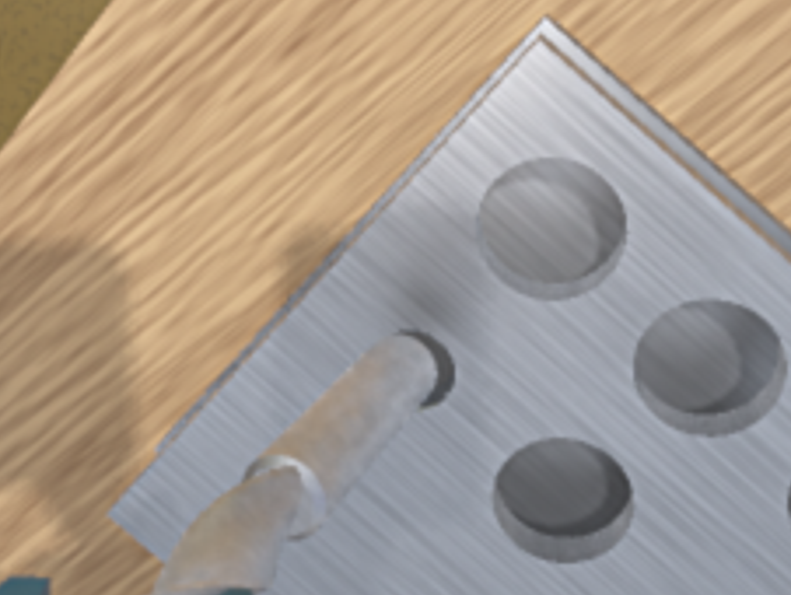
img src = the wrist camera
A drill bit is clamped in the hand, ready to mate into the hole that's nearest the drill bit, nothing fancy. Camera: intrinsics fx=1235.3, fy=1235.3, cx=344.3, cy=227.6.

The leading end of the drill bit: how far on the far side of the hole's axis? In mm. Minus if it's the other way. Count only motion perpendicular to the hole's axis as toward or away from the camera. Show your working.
Leading end at [403, 366], hole at [411, 371]
Gap along the axis ≈ 10.6 mm
Pushed straight in, it lands at [413, 338]
Its miss has a component of 31.3 px to the near side
Scale that way ≈ 6.12 px/mm
Offset = 31.3 / 6.12 = 5.1 mm
=> -5.1
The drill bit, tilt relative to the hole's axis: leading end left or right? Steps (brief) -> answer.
Leading end at [403, 366]
50 mm back along its center line: [246, 538]
If it were straight, that would be at [334, 557]
The difference has a component of 90.1 px left
At about 9.63 px/mm, that's 90.1 / 9.63 = 9.4 mm
Its tail end leans asin(9.4 / 50) = 11° that way, so its leading end points right
=> Right
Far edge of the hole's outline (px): [399, 406]
